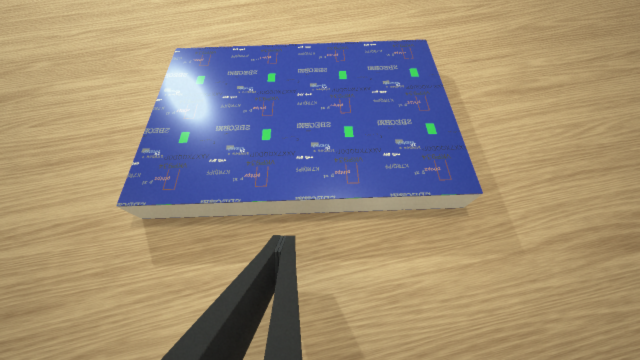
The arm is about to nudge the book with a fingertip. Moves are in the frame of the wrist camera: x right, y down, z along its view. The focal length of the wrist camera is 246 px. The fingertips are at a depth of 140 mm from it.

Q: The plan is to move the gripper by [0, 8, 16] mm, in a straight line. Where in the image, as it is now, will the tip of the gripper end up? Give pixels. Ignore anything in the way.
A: [288, 258]

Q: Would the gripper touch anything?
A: Yes.

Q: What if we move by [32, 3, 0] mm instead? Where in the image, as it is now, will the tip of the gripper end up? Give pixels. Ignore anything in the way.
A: [339, 257]
